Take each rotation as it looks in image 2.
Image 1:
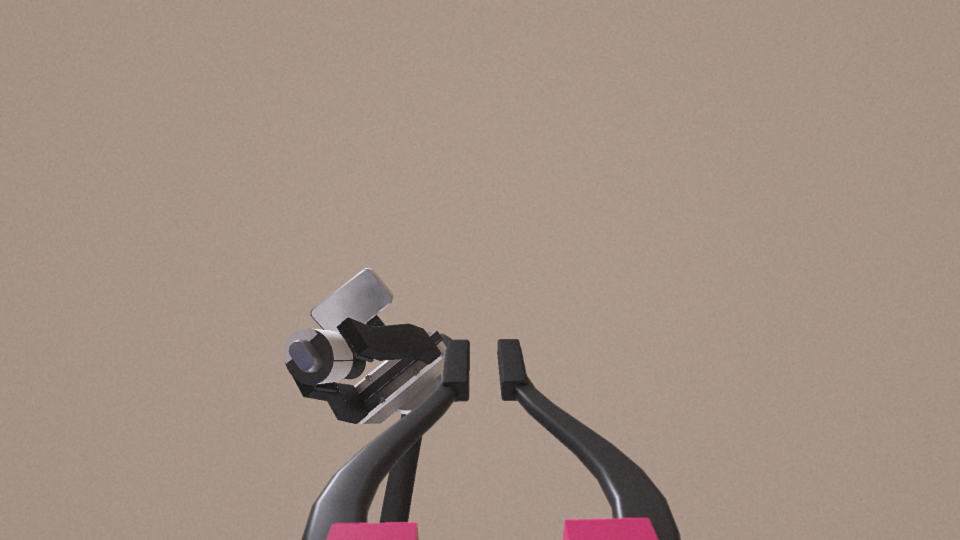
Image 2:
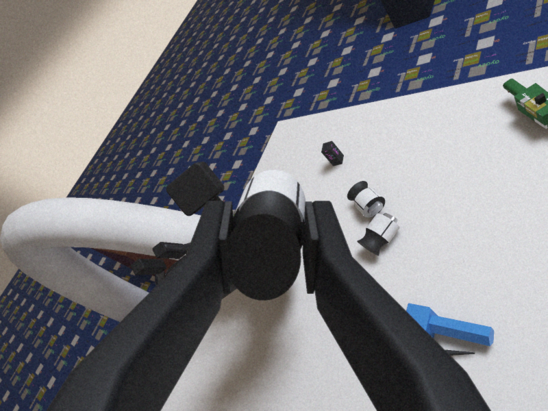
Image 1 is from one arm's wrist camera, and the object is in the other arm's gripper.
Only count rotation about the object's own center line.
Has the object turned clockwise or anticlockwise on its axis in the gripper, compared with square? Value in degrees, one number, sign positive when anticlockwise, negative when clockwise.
-5

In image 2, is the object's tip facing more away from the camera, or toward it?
Away

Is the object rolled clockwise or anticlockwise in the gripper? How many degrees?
Clockwise, 5°
